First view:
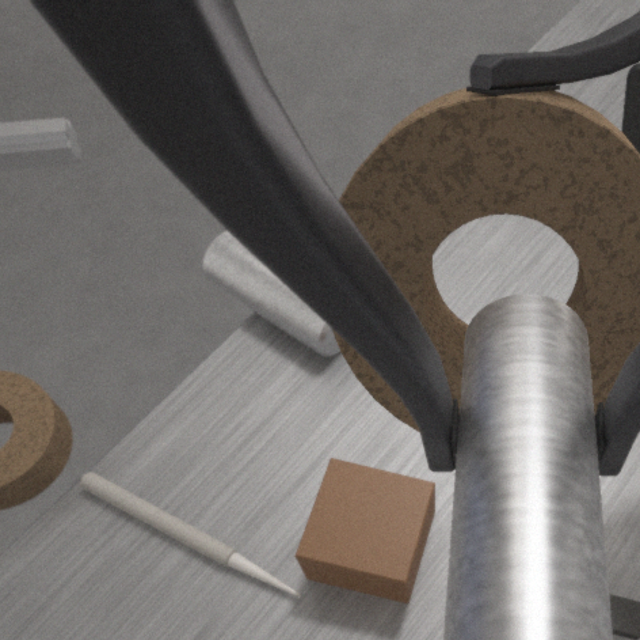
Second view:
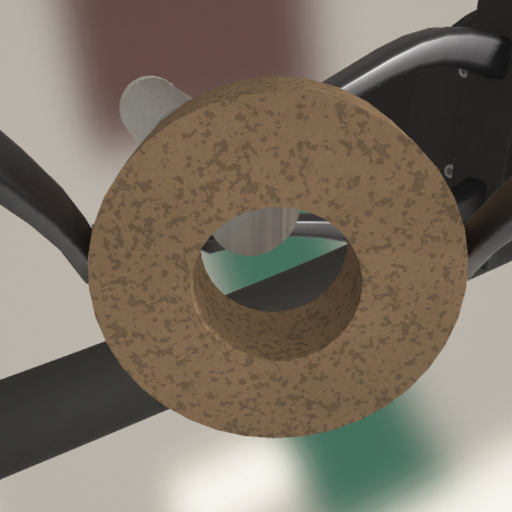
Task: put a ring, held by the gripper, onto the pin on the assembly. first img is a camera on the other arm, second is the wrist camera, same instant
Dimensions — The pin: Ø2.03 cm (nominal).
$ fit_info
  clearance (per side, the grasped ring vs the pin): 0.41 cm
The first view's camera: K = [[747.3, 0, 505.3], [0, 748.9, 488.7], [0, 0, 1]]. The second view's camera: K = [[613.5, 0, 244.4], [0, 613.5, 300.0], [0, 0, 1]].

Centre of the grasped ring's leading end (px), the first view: (504, 299)
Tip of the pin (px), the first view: (526, 344)
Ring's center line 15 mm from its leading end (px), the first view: (505, 272)
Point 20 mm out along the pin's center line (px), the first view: (525, 270)
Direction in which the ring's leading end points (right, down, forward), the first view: [-0.01, 0.56, -0.83]
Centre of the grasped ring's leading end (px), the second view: (273, 246)
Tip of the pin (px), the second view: (254, 210)
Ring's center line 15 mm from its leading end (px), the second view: (275, 279)
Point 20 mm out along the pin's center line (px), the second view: (289, 244)
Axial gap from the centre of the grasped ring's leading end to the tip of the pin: 11.6 mm
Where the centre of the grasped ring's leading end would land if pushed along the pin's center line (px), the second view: (255, 227)
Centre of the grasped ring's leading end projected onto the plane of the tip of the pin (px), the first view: (503, 343)
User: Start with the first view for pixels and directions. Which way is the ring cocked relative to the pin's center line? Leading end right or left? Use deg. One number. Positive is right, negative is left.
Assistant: 0
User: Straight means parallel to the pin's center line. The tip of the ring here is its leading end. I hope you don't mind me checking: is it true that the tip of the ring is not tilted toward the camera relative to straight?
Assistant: No
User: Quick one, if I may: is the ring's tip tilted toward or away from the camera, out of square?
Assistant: Toward
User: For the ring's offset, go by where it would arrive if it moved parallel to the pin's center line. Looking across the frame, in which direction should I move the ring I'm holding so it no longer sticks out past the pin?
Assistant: To the right.
